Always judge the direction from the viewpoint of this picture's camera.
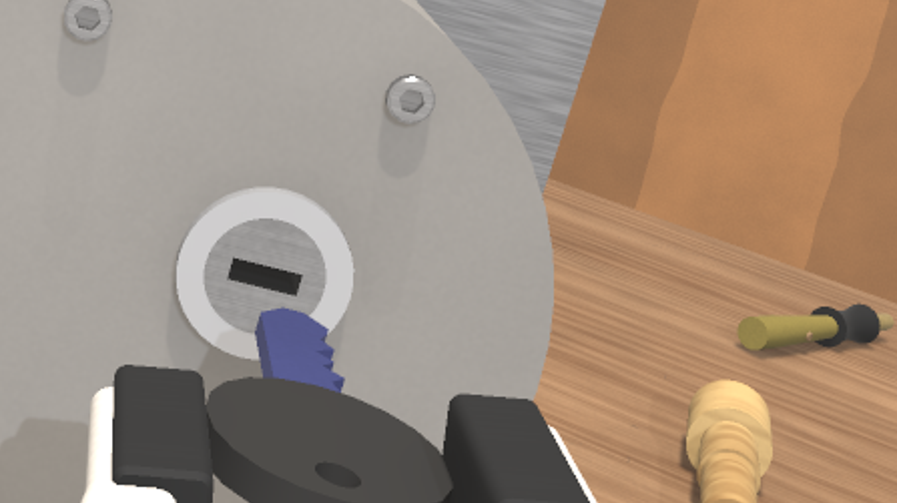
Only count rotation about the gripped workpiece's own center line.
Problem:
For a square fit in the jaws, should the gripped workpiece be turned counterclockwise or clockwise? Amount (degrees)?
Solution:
counterclockwise, 10°
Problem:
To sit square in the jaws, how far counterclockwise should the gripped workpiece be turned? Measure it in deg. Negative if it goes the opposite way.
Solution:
10
